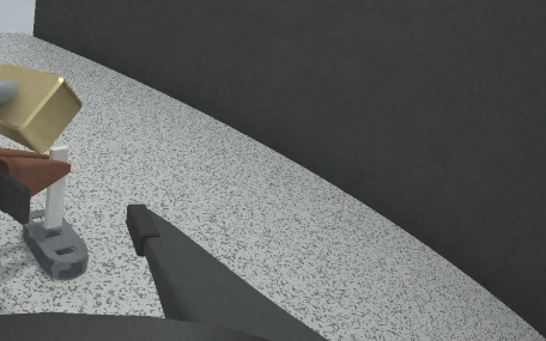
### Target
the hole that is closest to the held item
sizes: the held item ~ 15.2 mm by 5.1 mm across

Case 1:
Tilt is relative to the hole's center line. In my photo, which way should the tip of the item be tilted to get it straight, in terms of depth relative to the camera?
Away from the camera
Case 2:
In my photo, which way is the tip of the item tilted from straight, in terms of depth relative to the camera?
Toward the camera
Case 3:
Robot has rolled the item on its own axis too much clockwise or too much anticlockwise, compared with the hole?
anticlockwise
